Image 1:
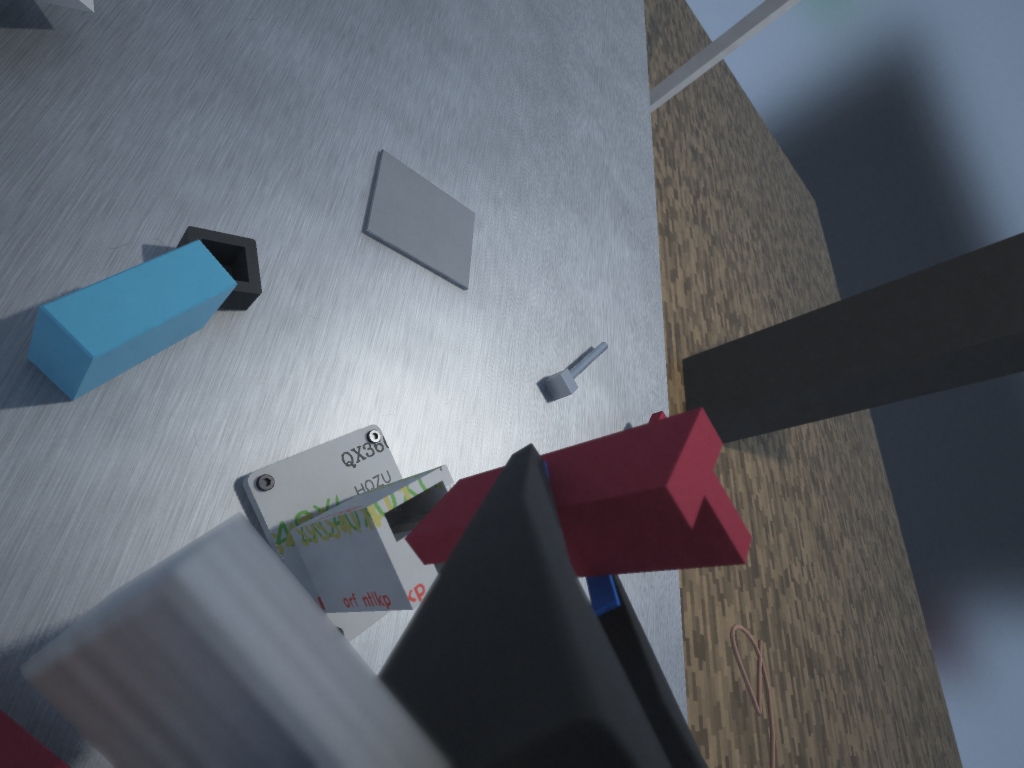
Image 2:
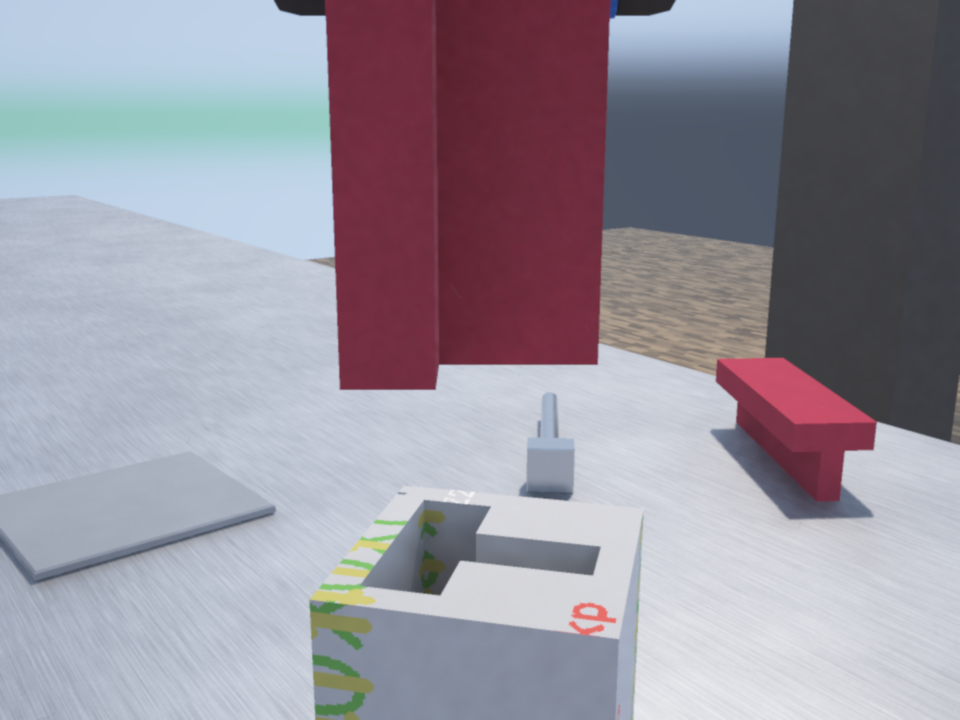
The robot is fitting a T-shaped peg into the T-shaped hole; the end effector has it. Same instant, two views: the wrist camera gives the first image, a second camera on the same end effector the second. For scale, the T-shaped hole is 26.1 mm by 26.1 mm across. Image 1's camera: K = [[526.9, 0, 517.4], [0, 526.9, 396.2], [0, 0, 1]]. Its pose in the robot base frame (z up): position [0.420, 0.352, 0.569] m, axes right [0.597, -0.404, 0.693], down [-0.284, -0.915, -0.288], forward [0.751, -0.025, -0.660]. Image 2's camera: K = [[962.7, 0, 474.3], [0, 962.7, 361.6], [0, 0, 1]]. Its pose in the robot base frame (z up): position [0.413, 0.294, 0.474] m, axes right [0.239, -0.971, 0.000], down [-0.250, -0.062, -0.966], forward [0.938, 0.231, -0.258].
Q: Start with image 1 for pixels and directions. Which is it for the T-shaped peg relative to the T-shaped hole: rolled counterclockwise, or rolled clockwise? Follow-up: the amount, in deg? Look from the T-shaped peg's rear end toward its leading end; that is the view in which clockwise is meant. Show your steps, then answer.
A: Across its leading end, its midline runs from (433, 507) to (483, 576)
Matched to the T-shaped hole, that would run from (440, 501) to (477, 583)
So it's rolled about 14° counterclockwise
Final answer: counterclockwise, 14°
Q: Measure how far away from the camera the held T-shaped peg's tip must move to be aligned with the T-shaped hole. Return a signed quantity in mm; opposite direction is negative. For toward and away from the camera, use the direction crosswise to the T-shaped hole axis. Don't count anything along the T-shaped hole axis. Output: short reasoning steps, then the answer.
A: Image 1: leading end at (459, 542), T-shaped hole at (430, 531)
Image 2: leading end at (474, 356), T-shaped hole at (493, 549)
Let g be the gap along the axis, d the offset away from image 1's camera, and s the offset downward in image 1
s ≈ 4.6 mm
In image 1 it looks 7.3 mm out along the axis: 0.58 g + 0.81 d - 0.02 s = 7.3
In image 2 it looks 20.2 mm out along the axis: 0.9 g + 0.37 d - 0.23 s = 20.2
Solving: g = 28.2 mm, d = -11.0 mm
Final answer: +11.0
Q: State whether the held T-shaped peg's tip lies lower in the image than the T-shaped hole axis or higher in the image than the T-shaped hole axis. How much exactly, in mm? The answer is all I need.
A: lower, 4.6 mm
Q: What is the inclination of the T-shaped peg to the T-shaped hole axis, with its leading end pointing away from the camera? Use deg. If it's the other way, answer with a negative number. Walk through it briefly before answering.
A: If it were straight, the T-shaped peg would be seen about 38° from end-on
It's seen about 38° from end-on
Its rear end leans 38 - 38 = 0°
Final answer: 0
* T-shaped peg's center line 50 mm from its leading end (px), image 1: (601, 517)
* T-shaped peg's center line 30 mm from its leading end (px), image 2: (474, 61)
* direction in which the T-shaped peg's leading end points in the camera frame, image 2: [0.00, 0.97, 0.26]
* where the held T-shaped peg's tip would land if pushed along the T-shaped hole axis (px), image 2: (474, 595)
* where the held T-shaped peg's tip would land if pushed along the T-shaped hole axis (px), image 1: (403, 551)
